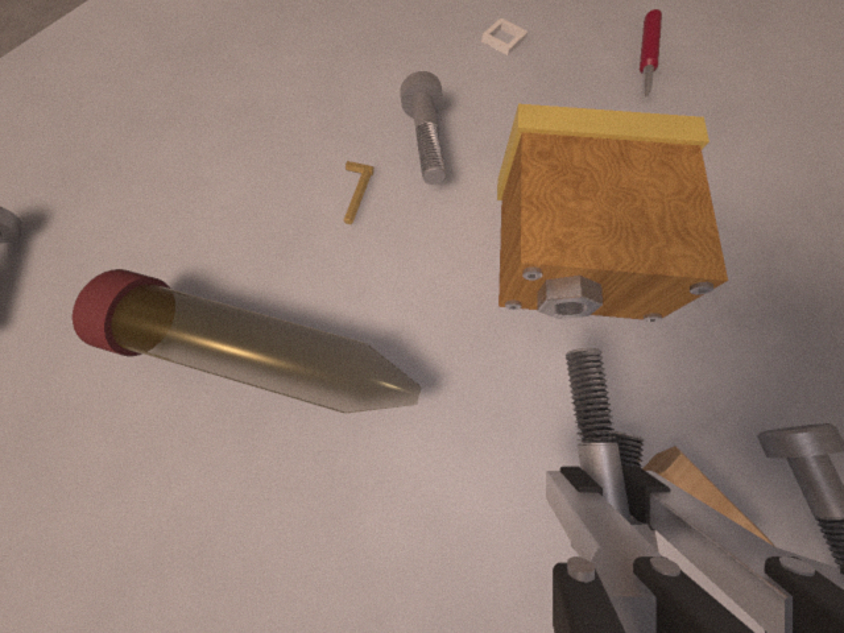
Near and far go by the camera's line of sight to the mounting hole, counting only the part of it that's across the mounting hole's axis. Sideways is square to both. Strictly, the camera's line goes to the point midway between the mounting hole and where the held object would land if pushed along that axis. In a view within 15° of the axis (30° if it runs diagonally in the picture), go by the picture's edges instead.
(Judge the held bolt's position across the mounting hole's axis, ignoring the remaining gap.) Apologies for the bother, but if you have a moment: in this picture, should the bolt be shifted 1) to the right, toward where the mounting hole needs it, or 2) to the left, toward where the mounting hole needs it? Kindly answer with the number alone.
2
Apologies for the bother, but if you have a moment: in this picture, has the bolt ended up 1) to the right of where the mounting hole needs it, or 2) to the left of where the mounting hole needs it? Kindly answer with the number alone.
1
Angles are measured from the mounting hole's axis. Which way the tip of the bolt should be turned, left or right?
It should be turned to the right.
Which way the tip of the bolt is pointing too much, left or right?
It points too much to the left.
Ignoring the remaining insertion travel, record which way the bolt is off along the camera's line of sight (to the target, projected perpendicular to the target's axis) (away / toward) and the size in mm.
Toward, 8.5 mm
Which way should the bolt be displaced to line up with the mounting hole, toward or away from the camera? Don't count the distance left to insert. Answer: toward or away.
away
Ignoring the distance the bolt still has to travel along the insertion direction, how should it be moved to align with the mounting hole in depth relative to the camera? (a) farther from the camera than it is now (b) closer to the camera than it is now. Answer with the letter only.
a
